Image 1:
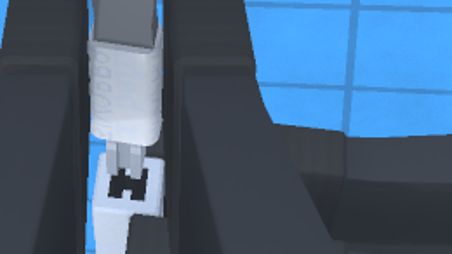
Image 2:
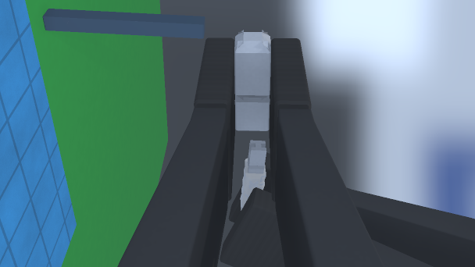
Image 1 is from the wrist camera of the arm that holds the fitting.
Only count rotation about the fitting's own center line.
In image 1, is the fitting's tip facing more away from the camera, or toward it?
away

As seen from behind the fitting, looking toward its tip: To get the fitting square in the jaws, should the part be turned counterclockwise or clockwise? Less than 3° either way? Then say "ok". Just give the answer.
counterclockwise
